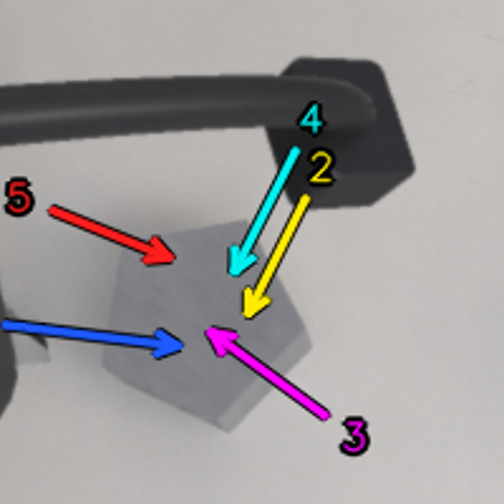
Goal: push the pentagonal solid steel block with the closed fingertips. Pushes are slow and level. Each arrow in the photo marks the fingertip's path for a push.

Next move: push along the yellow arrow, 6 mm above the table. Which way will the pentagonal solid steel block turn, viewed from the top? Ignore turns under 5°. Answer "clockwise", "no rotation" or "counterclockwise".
clockwise
